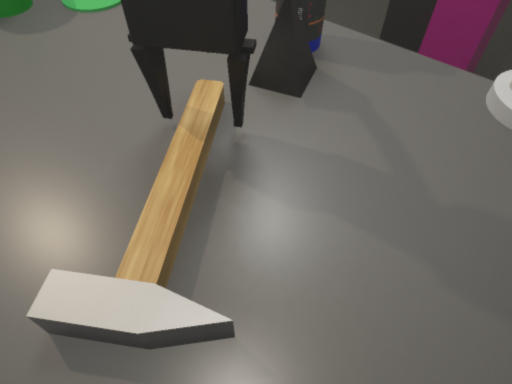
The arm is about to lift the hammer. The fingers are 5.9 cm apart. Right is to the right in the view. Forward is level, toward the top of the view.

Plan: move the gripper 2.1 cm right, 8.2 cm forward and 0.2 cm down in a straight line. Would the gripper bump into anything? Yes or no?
Yes
